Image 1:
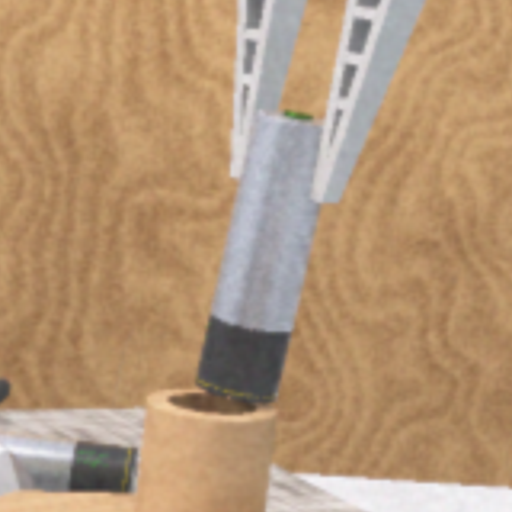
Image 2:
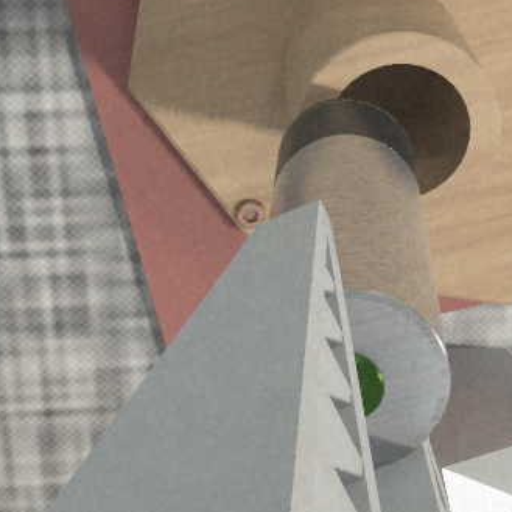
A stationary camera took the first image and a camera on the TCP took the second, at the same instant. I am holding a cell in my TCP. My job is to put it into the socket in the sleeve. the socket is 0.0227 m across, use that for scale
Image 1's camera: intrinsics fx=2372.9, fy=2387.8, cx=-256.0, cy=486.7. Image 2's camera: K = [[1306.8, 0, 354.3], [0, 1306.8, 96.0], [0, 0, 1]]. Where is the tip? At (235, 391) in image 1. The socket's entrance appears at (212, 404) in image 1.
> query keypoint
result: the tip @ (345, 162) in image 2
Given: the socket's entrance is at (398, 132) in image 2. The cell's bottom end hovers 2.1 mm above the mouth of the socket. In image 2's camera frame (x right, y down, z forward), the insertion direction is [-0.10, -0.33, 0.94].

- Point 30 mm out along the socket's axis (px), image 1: (225, 286)
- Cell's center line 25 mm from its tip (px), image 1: (256, 296)
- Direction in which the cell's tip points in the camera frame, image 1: [-0.16, 0.94, 0.29]
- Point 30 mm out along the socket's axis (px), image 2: (427, 213)
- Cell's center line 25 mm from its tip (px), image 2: (346, 222)
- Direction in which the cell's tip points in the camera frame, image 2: [-0.01, -0.28, 0.96]
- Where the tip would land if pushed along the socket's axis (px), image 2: (344, 157)
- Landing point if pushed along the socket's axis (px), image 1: (234, 399)
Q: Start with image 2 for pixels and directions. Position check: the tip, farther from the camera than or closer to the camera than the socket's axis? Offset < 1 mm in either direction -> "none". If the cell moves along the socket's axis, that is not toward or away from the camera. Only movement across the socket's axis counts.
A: Farther
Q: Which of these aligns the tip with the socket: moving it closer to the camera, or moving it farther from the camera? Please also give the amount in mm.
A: 1.3 mm closer
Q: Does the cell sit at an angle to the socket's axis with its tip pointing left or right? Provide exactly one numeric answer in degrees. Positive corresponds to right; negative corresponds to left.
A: 4
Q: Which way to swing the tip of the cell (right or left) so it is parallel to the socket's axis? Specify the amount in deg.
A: 4 degrees left
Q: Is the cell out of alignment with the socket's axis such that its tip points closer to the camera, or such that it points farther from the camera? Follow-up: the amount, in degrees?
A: 5 degrees farther
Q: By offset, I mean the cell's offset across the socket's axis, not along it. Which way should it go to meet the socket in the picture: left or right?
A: Right
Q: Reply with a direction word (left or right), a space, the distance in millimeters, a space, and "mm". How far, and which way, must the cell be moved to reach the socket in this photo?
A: right 9.1 mm
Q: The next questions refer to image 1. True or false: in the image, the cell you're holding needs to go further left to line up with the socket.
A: True
